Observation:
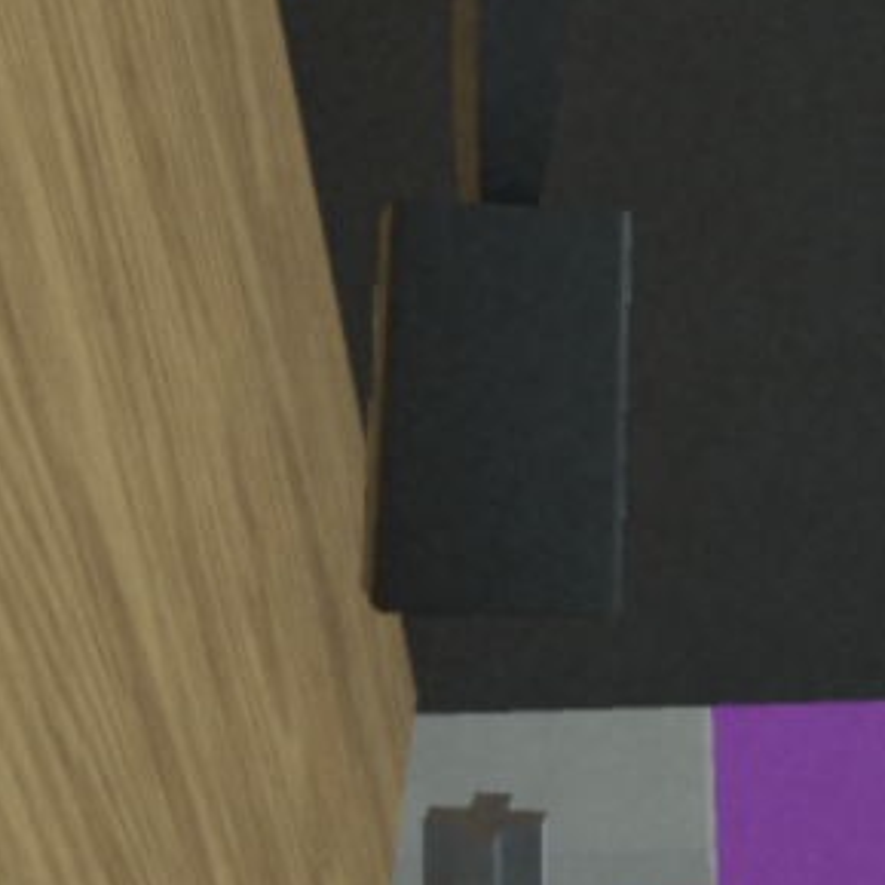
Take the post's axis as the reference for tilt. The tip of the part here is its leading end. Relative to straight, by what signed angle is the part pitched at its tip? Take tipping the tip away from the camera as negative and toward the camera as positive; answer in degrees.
+11°

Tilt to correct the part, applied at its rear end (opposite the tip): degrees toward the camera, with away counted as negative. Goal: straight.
11°

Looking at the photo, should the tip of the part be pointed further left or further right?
It should be pointed further right.
